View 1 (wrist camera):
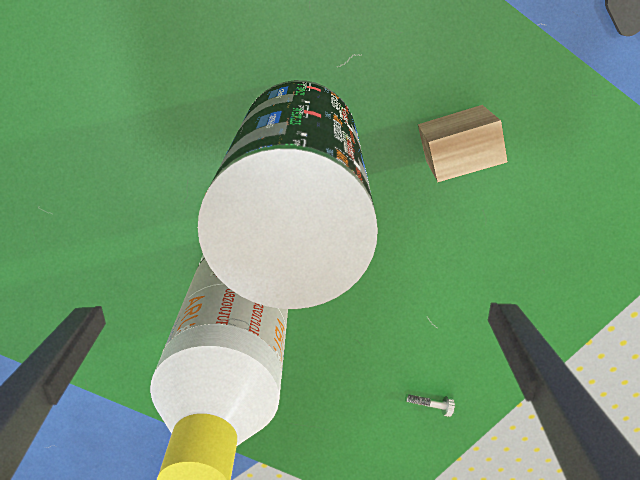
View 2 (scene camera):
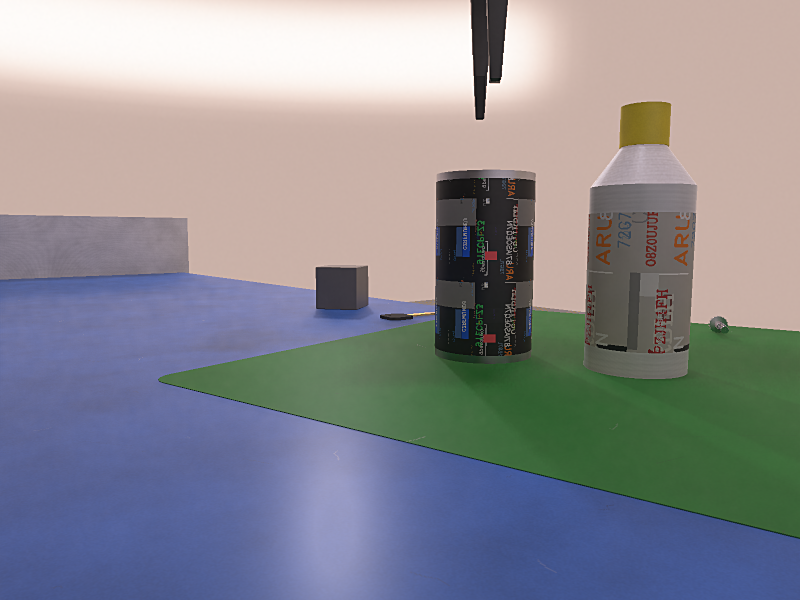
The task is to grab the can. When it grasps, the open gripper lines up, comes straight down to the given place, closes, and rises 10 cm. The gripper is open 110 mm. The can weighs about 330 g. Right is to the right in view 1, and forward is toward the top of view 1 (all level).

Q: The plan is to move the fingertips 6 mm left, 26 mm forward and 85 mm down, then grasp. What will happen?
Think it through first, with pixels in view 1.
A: Open fingertips: (153, 138) and (422, 135)
Their height above the table: 85 mm
Way in: clear.
The fingers overlap it by 37 mm from their tips.
They meet a corner or a slope.
That's too steep for friction to hold.
Answer: It slips out as the fingers close.

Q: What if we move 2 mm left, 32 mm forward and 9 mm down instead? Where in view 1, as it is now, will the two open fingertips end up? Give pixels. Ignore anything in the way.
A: (84, 200) and (488, 196)

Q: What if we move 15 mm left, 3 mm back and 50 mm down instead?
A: (116, 241) and (409, 238)
